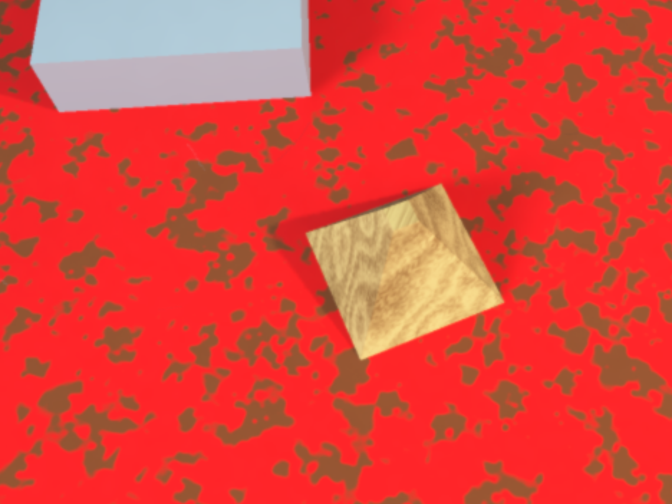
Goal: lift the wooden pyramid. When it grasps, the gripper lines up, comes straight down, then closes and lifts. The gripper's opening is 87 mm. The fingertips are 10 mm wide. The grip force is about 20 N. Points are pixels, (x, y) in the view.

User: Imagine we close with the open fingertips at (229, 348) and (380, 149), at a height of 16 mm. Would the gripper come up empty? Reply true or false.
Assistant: true
